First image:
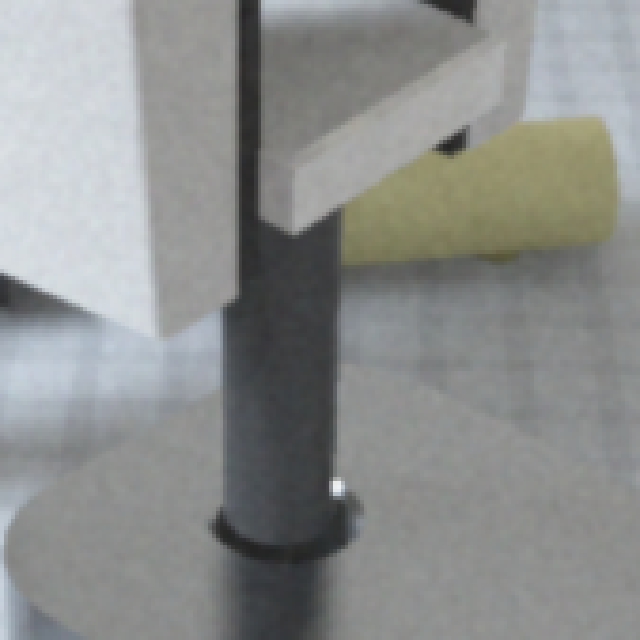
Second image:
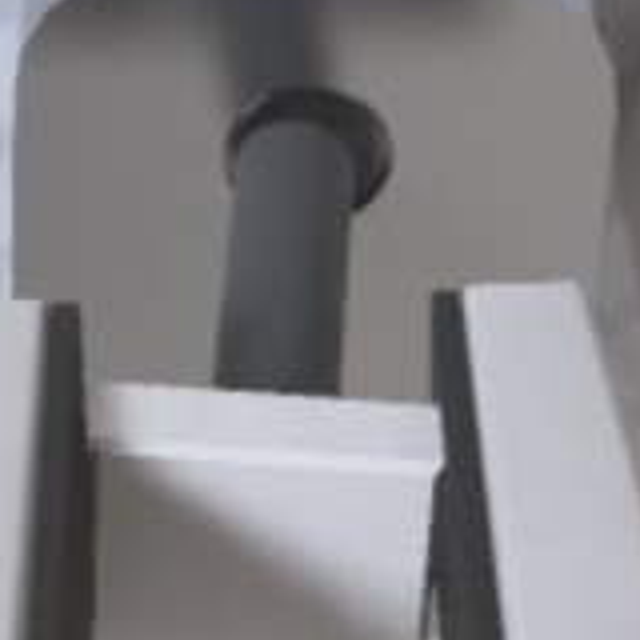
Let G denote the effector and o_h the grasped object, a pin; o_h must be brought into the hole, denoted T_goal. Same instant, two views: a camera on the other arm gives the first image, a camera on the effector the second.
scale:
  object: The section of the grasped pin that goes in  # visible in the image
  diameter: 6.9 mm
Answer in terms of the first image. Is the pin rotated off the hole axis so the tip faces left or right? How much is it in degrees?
0°

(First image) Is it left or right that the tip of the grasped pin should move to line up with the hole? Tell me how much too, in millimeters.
0 mm

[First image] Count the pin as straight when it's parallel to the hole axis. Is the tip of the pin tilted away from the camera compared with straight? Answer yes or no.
yes

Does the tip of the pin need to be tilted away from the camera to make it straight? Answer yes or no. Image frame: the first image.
no
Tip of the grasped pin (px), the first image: [279, 516]
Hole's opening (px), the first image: [285, 515]
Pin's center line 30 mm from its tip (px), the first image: [281, 105]
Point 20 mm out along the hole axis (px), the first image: [290, 237]
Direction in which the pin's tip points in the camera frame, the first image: [0.00, 0.75, 0.66]
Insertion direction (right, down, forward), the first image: [-0.01, 0.81, 0.58]
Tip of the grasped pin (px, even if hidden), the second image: [295, 162]
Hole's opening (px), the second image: [308, 156]
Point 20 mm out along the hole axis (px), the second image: [320, 370]
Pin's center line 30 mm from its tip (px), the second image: [264, 526]
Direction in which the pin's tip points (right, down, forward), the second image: [0.05, -0.50, 0.86]
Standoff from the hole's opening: 0 mm
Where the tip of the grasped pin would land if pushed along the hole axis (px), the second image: [295, 157]
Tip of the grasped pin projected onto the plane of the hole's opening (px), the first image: [278, 521]

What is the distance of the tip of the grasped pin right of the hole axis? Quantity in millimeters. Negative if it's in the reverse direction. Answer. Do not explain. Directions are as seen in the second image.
-1

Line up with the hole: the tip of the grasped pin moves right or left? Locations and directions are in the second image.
Right
